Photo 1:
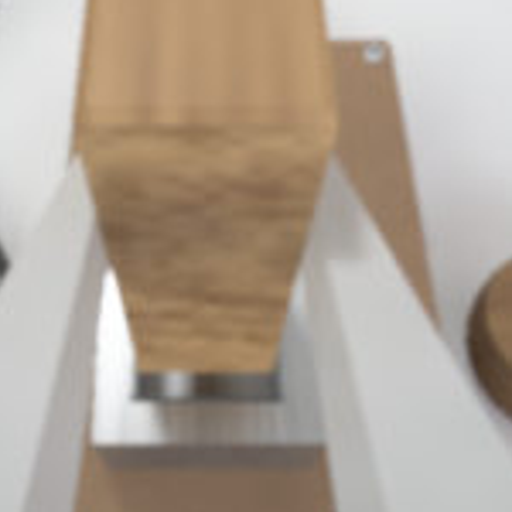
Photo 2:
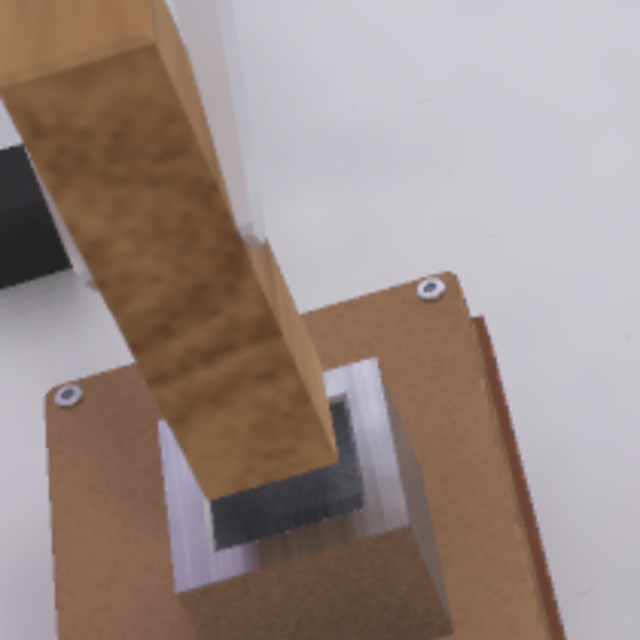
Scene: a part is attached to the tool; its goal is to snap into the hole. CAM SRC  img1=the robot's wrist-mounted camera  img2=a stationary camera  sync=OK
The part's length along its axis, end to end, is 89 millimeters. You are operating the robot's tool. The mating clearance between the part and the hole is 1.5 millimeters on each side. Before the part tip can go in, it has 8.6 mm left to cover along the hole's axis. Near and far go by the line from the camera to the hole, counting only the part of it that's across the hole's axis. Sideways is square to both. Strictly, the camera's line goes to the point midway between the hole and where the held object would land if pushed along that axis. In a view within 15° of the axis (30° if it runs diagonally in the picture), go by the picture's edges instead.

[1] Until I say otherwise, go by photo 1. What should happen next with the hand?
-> It's lined up and straight, so push it straight in.
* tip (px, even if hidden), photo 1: [204, 303]
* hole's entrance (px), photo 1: [208, 318]
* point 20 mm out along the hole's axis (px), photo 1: [208, 283]
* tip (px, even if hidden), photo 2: [267, 437]
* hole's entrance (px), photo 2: [279, 471]
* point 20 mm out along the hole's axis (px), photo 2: [242, 391]
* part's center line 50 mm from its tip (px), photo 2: [165, 218]
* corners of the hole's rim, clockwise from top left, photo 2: [200, 438], [342, 396], [361, 504], [213, 548]
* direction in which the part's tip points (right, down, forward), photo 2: [0.19, 0.66, 0.73]
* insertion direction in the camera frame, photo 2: [0.19, 0.66, 0.73]
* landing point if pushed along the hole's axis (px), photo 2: [283, 470]
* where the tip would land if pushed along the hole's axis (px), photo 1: [204, 317]
